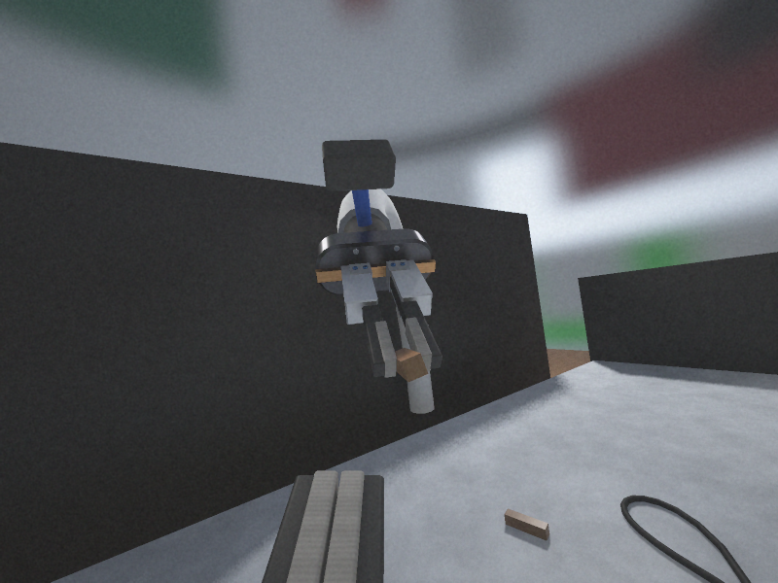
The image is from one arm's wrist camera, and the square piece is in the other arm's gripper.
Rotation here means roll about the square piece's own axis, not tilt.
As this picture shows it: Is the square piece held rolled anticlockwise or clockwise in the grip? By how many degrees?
14° anticlockwise
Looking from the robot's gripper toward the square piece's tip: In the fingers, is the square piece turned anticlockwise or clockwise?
Clockwise
